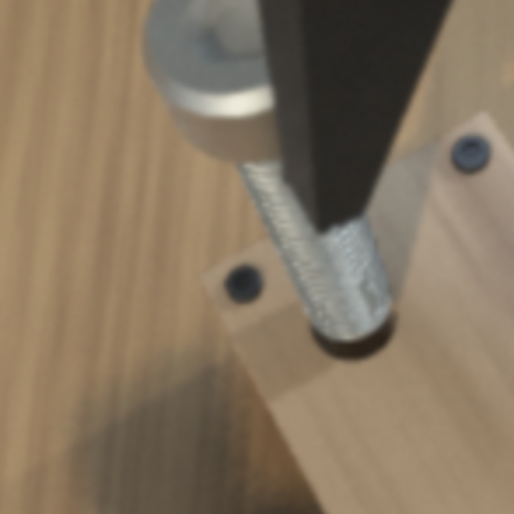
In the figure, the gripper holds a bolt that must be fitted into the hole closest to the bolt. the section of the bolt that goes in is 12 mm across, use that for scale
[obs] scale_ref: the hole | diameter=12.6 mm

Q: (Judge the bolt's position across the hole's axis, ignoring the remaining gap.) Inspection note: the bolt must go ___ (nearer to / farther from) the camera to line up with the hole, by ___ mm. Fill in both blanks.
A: Nearer to, 1 mm

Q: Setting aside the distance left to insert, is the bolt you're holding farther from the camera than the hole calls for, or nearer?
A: Farther

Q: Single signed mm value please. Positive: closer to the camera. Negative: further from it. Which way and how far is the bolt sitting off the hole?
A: -1

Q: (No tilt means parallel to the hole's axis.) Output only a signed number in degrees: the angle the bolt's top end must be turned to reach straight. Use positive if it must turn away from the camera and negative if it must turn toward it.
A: -3.9

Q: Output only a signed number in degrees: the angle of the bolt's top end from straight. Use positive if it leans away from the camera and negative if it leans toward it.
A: 3.9

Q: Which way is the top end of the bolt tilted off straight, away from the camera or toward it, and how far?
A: Away from the camera, 3.9 degrees
